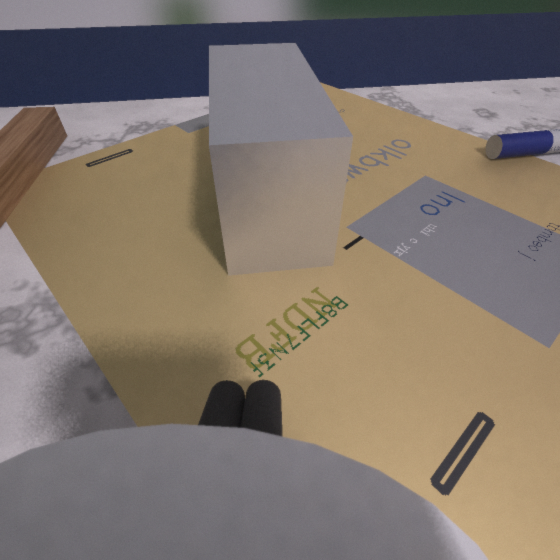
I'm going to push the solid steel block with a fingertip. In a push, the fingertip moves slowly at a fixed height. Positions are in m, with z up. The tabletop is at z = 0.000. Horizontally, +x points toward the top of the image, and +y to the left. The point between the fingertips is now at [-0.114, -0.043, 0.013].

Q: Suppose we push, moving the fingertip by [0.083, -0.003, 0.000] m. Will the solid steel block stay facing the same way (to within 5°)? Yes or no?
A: Yes

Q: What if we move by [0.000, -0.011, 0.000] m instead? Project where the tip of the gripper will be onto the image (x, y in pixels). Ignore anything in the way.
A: [280, 402]

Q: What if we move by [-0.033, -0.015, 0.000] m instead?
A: [294, 523]
